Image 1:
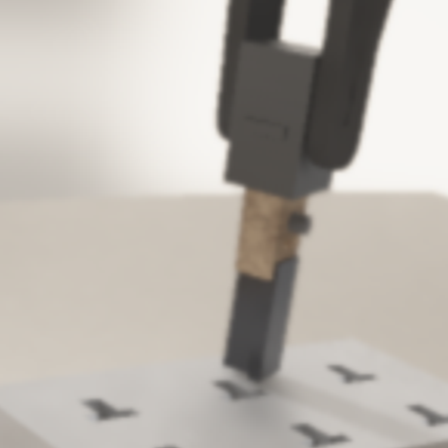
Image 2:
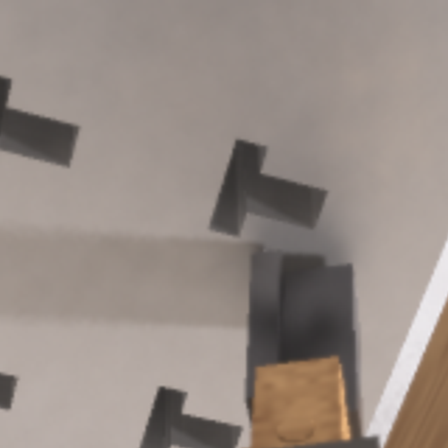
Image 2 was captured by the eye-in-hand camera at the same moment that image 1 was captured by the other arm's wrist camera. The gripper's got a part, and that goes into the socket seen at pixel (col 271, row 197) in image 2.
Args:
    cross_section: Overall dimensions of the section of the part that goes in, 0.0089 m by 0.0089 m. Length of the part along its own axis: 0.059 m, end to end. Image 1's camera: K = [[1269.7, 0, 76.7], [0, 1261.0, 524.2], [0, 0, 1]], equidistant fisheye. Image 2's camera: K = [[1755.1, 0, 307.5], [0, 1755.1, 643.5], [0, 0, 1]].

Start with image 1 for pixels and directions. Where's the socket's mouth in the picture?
(233, 389)

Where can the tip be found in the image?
(248, 370)

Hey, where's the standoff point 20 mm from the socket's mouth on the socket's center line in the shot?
(245, 280)

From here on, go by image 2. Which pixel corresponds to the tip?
(307, 286)

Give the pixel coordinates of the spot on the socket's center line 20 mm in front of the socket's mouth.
(282, 324)

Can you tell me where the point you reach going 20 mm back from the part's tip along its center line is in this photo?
(307, 417)

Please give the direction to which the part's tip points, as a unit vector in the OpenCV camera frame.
[0.00, -0.70, 0.72]

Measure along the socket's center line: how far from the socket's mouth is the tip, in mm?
1 mm

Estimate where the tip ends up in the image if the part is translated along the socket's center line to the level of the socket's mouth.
(306, 281)

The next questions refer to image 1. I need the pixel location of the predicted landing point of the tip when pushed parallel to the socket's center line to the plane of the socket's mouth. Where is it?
(247, 374)

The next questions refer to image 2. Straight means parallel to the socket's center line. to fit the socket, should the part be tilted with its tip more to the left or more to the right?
left

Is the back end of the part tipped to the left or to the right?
left

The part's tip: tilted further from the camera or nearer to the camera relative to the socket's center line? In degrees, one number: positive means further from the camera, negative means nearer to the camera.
0

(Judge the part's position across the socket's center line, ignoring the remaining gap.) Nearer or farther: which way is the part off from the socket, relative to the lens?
Farther

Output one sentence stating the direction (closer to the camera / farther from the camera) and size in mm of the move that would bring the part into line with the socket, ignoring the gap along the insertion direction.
Move it 9 mm closer to the camera.

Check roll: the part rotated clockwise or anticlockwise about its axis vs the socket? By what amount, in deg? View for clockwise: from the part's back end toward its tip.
Anticlockwise, 27 degrees

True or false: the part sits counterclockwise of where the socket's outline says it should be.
True.
